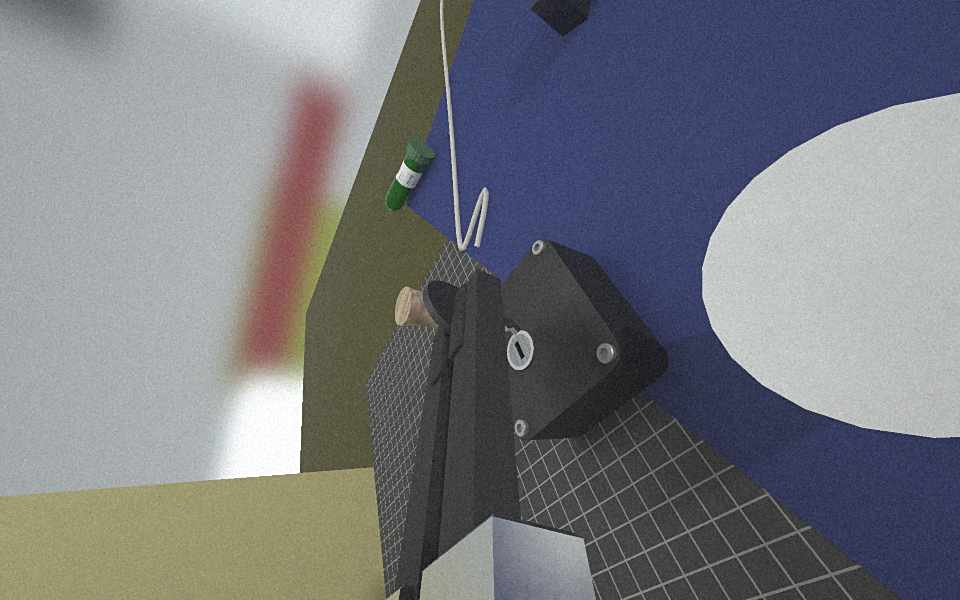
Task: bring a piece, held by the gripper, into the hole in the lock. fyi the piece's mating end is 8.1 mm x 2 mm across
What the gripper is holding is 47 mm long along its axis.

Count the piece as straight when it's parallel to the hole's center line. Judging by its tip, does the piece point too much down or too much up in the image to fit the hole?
down
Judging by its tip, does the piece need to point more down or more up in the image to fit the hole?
up
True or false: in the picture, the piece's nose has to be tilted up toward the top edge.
True
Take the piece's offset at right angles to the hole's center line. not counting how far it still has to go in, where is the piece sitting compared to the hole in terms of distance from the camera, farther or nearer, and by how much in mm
nearer, 4.9 mm
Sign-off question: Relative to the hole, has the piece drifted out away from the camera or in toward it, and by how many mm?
In toward the camera, 4.9 mm
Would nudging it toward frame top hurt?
Yes
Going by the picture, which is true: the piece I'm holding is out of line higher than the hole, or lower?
higher
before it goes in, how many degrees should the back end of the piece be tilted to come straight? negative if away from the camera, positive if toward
-8°
